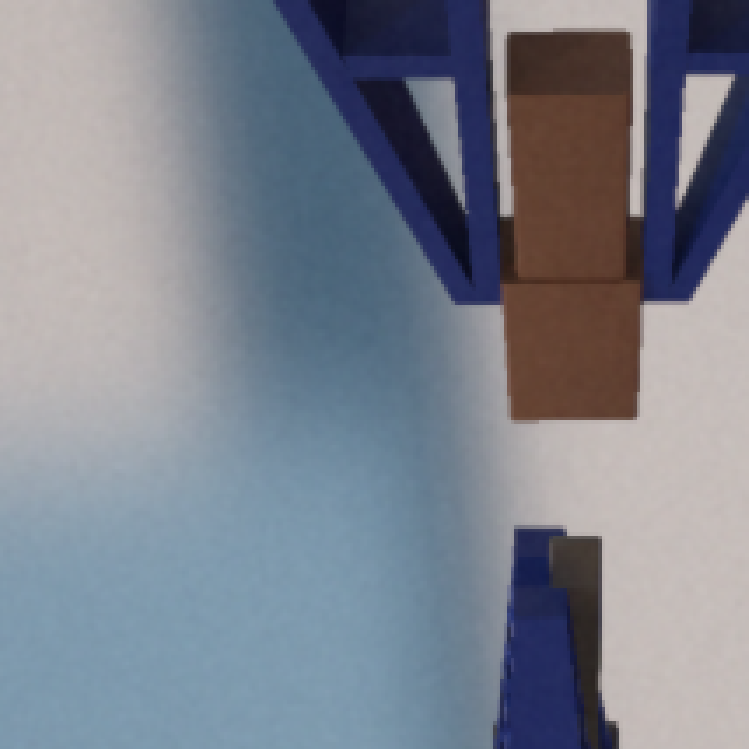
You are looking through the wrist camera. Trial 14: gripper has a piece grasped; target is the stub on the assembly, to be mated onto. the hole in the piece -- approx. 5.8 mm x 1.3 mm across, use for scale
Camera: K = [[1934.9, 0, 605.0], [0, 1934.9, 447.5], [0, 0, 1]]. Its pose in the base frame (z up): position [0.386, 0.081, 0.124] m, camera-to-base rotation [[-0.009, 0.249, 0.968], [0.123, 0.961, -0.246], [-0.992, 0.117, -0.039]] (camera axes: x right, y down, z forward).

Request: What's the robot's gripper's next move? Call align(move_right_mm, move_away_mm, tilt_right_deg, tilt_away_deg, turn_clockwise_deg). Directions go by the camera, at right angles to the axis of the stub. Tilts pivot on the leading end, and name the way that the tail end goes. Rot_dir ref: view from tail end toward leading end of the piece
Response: align(0.0, 0.0, 0, 0, 0)

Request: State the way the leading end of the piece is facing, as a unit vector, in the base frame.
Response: [0.96, 0.29, 0.03]

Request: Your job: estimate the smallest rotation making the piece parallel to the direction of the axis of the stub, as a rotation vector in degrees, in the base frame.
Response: [0, 0, 0]

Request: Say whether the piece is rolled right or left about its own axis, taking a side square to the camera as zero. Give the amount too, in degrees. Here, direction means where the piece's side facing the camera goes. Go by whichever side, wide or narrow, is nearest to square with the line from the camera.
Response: 0 degrees

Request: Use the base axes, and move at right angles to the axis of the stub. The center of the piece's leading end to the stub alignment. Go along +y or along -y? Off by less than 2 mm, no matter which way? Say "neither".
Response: neither

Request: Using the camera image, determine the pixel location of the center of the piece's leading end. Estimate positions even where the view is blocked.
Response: [573, 389]

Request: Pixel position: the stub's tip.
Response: [575, 538]

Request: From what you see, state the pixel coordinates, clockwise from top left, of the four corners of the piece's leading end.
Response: [510, 359], [636, 357], [638, 421], [509, 423]

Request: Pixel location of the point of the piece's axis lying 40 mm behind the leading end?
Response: [569, 80]

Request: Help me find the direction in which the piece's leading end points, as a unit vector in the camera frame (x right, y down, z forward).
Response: [-0.01, 0.52, 0.85]

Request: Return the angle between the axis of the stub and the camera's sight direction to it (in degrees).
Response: 29 degrees

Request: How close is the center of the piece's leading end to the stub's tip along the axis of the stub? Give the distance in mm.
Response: 27.3 mm

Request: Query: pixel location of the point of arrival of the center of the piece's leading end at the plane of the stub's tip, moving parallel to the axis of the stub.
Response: [575, 538]

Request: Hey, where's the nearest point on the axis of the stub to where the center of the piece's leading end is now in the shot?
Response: [573, 389]
